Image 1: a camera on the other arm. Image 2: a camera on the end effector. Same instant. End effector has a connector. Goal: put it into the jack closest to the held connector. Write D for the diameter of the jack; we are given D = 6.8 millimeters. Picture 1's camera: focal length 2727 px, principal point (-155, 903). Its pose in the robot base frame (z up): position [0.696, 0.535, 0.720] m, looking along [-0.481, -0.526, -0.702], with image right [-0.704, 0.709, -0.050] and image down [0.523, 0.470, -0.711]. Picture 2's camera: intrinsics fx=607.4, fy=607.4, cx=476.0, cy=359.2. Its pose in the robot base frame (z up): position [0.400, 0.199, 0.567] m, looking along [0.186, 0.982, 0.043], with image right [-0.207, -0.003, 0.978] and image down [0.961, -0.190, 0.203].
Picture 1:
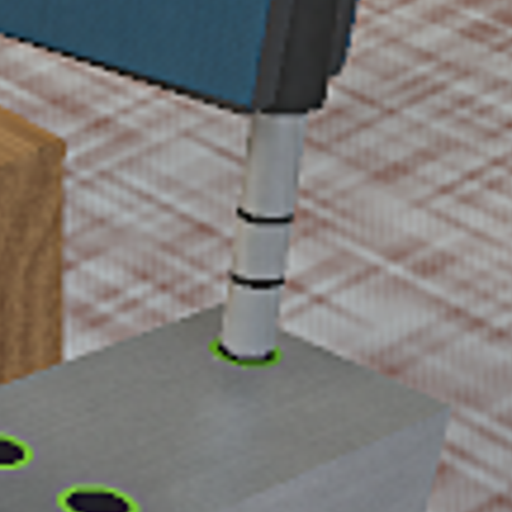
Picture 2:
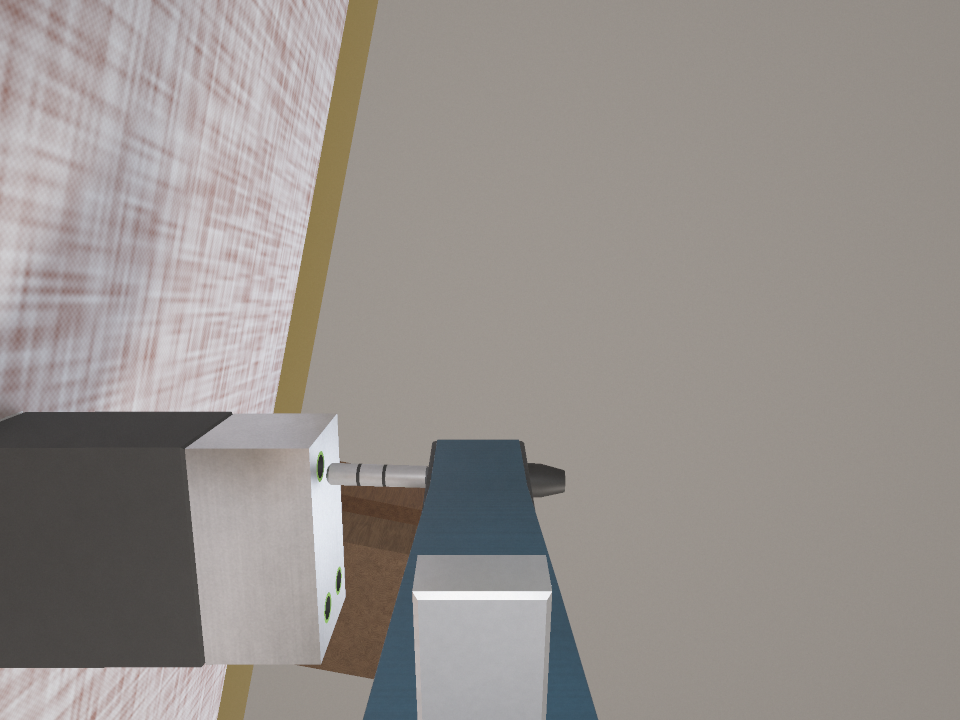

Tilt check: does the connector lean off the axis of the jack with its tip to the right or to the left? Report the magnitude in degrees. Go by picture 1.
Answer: right, 3°

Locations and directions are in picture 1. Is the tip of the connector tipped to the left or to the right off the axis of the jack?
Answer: right

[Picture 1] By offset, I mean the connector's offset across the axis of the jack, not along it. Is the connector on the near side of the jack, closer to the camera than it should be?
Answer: Yes

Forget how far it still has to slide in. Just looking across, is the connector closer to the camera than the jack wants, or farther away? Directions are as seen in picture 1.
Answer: closer

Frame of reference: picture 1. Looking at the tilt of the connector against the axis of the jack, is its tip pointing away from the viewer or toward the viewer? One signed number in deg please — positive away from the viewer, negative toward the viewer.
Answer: -1

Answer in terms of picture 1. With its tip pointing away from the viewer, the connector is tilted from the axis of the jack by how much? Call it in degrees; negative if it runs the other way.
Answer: -1
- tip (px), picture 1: (246, 351)
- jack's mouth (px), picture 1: (245, 351)
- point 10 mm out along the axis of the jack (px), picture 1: (261, 273)
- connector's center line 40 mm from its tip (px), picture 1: (294, 9)
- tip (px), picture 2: (328, 473)
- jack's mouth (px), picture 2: (320, 466)
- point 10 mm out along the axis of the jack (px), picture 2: (355, 466)
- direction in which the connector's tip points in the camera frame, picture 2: [-1.00, -0.02, 0.05]
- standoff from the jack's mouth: 2 mm
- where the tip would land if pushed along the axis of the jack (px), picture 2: (322, 473)
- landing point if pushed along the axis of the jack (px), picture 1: (243, 364)

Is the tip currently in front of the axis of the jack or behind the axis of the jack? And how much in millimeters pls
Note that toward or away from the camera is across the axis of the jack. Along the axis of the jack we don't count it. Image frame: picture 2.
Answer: behind, 3 mm
